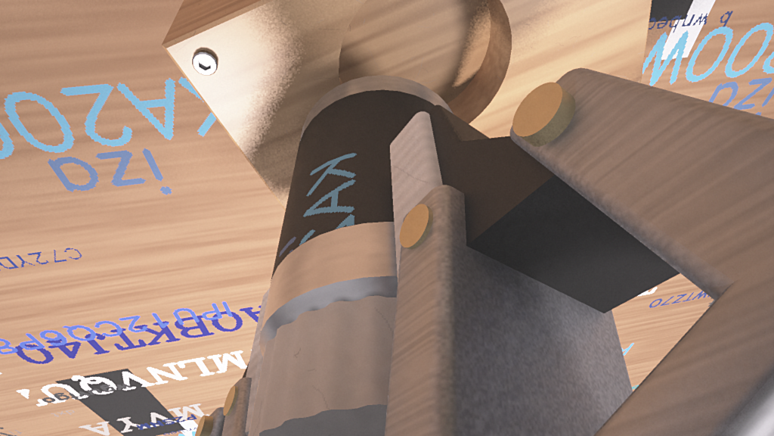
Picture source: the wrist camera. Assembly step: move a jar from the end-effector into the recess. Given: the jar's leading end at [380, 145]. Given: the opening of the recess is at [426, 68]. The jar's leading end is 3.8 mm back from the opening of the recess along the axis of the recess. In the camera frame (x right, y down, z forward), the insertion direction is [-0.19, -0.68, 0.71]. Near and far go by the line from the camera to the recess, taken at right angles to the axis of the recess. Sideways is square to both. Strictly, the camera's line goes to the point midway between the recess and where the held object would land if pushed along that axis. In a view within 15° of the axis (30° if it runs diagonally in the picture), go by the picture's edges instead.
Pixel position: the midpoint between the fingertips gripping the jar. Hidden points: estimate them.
[382, 246]
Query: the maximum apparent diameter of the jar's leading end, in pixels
139
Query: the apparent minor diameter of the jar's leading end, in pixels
116
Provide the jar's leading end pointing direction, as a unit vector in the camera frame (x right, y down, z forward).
[-0.03, -0.71, 0.71]
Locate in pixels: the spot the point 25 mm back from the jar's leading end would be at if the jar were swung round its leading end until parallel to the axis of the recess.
[404, 218]
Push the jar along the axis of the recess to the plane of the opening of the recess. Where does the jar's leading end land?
[378, 136]
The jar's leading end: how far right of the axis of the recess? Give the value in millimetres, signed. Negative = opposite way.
-16.3
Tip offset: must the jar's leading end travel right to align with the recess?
yes
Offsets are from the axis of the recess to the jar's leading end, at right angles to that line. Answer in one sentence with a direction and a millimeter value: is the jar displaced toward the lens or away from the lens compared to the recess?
It is displaced 10.4 mm away from the lens.
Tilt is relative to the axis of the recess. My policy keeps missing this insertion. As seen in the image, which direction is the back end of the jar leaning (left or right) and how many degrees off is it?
Left, 9 degrees
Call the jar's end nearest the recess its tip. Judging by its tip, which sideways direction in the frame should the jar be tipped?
Left
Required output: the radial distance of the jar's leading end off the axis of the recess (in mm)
19.4
